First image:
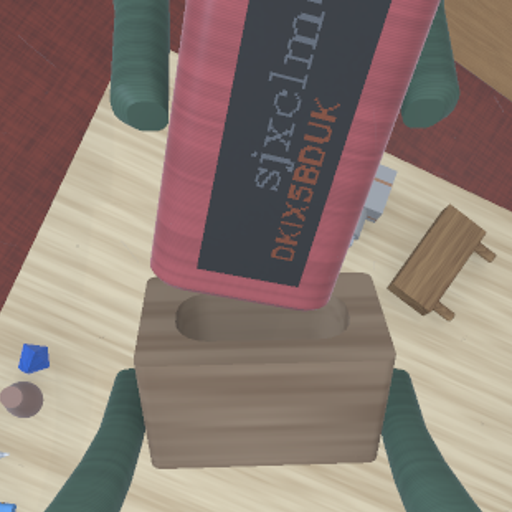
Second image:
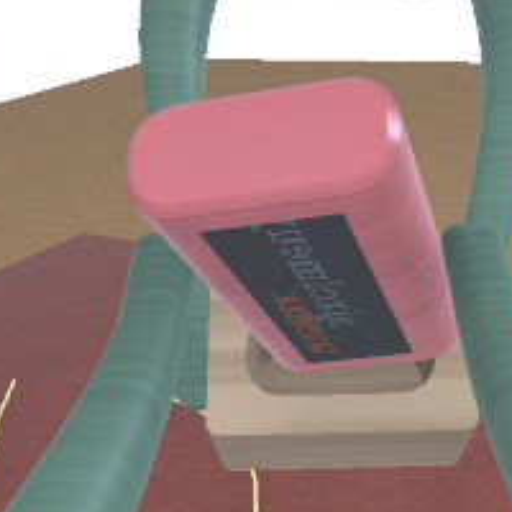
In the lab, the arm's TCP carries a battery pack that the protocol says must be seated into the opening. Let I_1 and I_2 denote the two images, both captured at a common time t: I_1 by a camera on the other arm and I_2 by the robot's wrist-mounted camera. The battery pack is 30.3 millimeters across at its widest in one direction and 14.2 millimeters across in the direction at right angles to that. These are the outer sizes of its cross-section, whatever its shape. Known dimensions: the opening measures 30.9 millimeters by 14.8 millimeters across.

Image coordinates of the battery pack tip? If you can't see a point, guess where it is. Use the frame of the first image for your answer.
(240, 280)
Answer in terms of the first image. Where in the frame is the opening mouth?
(262, 315)
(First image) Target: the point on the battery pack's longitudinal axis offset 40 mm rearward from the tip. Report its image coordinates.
(307, 13)
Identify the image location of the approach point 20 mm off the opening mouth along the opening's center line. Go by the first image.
(263, 210)
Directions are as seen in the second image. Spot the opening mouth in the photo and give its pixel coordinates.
(340, 350)
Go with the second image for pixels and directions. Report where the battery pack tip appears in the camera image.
(365, 325)
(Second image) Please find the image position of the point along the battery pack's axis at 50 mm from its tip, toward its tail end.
(274, 173)
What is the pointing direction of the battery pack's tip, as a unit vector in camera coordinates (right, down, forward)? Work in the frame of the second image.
[0.23, 0.40, 0.88]
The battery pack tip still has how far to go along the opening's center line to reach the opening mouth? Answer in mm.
8 mm
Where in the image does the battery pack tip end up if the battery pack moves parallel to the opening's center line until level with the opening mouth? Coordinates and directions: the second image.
(363, 342)
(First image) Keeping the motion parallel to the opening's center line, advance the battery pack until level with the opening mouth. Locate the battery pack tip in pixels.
(241, 319)
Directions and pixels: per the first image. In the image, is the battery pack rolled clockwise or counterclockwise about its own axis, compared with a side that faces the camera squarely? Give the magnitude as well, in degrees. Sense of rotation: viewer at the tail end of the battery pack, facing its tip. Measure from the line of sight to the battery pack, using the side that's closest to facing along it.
counterclockwise, 9 degrees
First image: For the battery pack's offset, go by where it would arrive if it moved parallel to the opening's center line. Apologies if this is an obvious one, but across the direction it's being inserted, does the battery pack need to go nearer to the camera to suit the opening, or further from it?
further
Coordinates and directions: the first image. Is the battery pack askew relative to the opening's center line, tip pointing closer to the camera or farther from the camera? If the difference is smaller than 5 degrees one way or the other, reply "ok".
ok
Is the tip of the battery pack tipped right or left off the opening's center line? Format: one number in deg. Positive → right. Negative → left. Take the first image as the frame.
-13
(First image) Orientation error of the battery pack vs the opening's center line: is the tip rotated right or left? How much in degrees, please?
left, 13 degrees
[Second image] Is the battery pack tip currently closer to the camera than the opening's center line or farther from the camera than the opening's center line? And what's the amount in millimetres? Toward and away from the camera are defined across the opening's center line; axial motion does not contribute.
farther, 2 mm
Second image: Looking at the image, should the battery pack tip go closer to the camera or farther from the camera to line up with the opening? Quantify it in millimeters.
closer, 2 mm
